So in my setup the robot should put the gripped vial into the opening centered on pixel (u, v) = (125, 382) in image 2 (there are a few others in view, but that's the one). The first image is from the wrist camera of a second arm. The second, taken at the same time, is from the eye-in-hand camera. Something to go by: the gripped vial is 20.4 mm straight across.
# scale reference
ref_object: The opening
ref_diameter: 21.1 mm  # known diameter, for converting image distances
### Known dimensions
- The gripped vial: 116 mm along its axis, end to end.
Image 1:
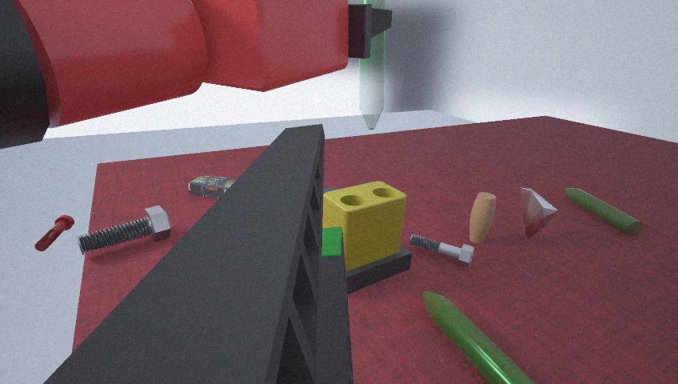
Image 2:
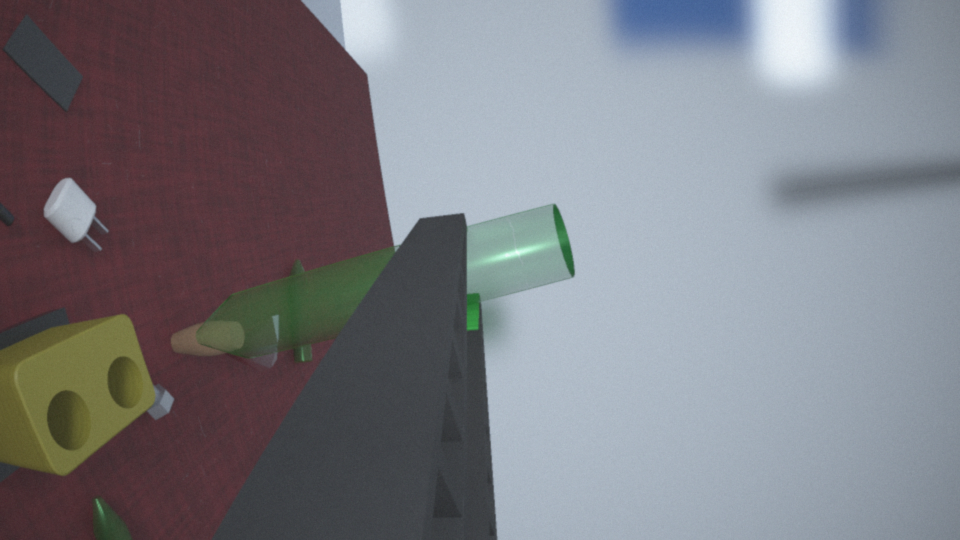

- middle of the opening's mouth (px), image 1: (384, 192)
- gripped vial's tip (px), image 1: (371, 129)
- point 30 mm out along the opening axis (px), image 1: (387, 160)
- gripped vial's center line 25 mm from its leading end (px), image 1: (371, 98)
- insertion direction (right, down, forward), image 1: [-0.04, 0.91, 0.40]
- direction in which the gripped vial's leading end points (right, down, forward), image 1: [0.02, 0.94, 0.33]
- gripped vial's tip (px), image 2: (200, 337)
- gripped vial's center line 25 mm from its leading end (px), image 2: (260, 321)
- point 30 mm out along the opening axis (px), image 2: (176, 378)
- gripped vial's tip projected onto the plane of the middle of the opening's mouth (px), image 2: (100, 350)
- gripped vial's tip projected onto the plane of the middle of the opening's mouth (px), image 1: (366, 187)

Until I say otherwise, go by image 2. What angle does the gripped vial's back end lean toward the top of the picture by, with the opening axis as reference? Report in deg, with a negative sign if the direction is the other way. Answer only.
5

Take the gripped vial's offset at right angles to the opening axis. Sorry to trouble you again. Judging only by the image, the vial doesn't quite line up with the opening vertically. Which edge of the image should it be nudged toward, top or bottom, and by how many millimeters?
Bottom, 13.4 mm

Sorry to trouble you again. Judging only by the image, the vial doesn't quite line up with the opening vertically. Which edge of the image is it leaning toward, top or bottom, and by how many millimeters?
Top, 13.4 mm

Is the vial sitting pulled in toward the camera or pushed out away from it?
Pulled in toward the camera, 12.2 mm.

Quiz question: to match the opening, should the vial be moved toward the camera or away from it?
Away from it

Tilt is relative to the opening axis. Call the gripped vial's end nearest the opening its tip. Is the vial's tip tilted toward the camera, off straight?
No.

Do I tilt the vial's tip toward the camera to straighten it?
Yes.
